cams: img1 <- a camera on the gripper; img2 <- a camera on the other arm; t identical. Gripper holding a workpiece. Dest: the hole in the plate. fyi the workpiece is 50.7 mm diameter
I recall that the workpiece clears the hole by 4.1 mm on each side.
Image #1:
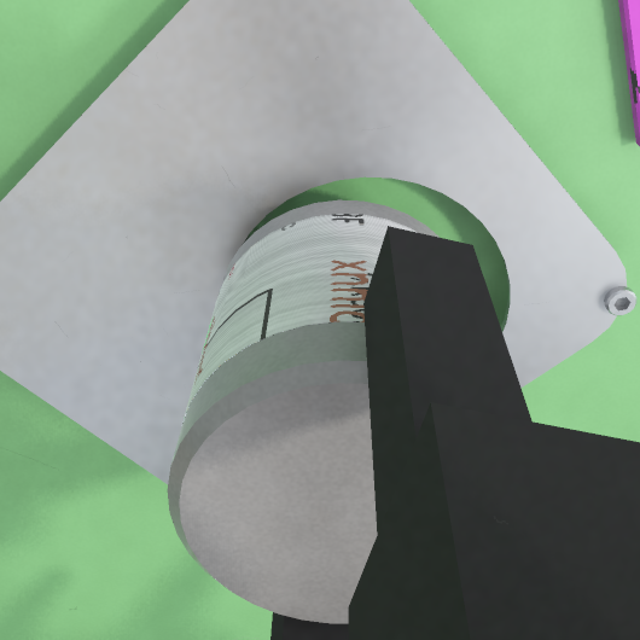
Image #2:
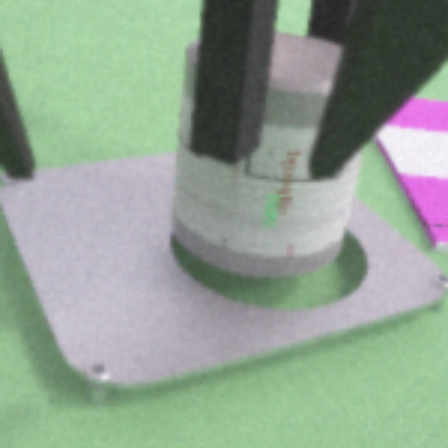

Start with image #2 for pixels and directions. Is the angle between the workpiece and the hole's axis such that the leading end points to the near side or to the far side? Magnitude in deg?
1° to the near side
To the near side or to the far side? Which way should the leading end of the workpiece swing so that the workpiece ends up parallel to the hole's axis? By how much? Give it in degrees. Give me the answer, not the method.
1° to the far side
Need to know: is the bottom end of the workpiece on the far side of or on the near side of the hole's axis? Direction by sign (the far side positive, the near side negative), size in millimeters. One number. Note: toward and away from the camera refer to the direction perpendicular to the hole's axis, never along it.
1.9
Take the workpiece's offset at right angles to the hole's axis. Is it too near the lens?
No
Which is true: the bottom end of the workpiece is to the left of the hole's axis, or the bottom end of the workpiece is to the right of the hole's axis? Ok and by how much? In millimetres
4.8 mm left
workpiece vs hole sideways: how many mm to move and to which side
4.8 mm, right
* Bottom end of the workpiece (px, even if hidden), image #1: (344, 310)
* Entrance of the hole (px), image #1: (368, 308)
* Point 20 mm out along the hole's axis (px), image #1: (372, 367)
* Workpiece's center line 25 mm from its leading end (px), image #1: (345, 385)
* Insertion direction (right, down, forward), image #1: [-0.01, -0.51, 0.86]
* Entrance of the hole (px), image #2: (270, 246)
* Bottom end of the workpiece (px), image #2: (255, 233)
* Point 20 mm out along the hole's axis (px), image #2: (280, 186)
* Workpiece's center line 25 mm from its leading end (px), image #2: (268, 155)
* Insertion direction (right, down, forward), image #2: [-0.07, 0.84, 0.54]
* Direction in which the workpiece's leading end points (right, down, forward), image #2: [-0.08, 0.85, 0.51]
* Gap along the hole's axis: 2.6 mm
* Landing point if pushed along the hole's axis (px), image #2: (254, 240)
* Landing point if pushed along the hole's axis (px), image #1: (344, 303)
